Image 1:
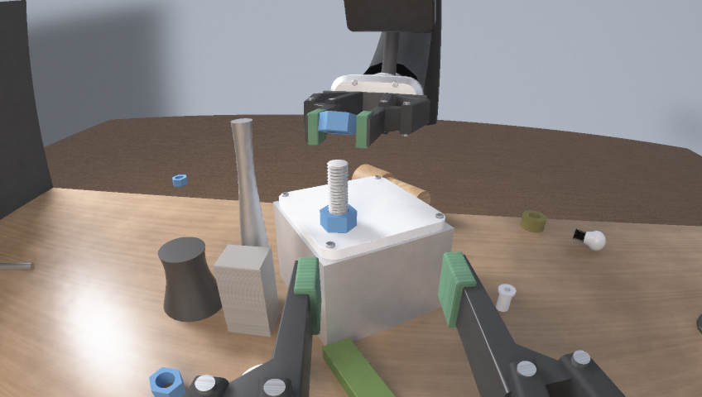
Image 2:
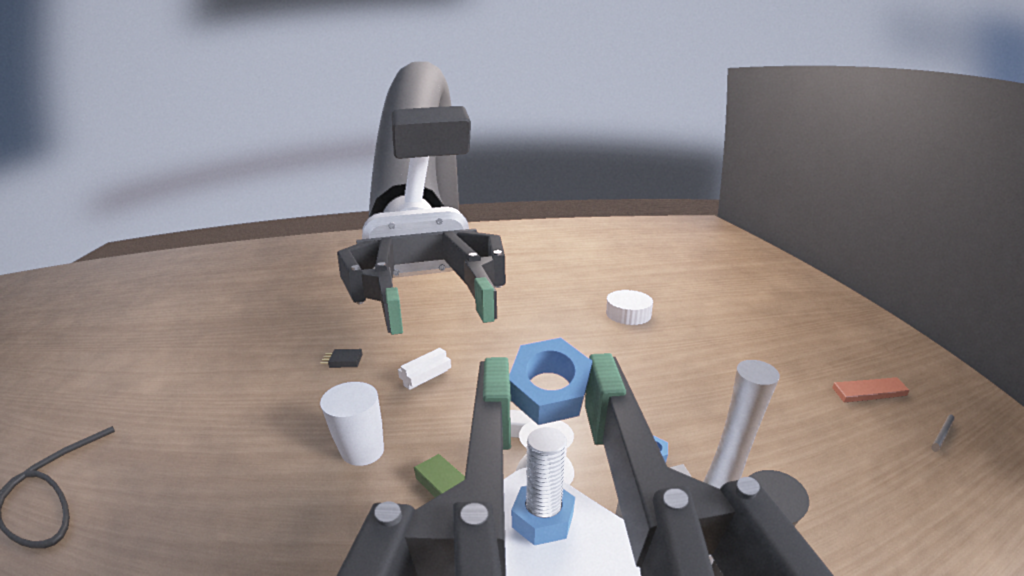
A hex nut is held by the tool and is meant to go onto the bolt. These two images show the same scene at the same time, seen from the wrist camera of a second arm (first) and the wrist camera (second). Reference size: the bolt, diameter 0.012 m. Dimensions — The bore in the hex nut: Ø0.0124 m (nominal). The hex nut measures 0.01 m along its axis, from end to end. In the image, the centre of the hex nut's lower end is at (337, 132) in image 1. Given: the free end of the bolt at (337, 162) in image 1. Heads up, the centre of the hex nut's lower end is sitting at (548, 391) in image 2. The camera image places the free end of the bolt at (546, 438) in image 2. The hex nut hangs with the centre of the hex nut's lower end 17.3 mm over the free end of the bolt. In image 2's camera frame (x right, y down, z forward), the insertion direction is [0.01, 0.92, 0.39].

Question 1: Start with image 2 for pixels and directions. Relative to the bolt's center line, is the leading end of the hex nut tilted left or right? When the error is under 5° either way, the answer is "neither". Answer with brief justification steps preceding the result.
Leading end at (548, 391)
10 mm back along its center line: (550, 370)
If it were straight, that would be at (549, 360)
The difference has a component of 1.2 px right
At about 3.92 px/mm, that's 1.2 / 3.92 = 0.3 mm
Its rear end leans asin(0.3 / 10) = 2° that way, so its leading end points left
So: neither
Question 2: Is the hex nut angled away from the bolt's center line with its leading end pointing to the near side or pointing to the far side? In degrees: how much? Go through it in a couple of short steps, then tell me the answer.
If it were straight, the hex nut would be seen about 54° from end-on
It's seen about 33° from end-on
Its rear end leans 54 - 33 = 21° to the near side, so its leading end points to the far side
So: Far side, 21°
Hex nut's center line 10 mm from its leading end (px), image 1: (339, 114)
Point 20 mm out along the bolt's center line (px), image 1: (337, 127)
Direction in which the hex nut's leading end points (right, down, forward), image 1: [-0.10, 0.99, 0.07]
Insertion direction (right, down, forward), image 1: [0.00, 0.91, 0.41]
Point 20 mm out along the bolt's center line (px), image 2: (549, 383)
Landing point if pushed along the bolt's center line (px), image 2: (547, 439)
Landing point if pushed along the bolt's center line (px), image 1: (337, 162)
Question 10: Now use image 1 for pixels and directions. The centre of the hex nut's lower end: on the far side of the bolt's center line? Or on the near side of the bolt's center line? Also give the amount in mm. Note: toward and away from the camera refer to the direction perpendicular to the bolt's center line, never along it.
Far side, 0.2 mm
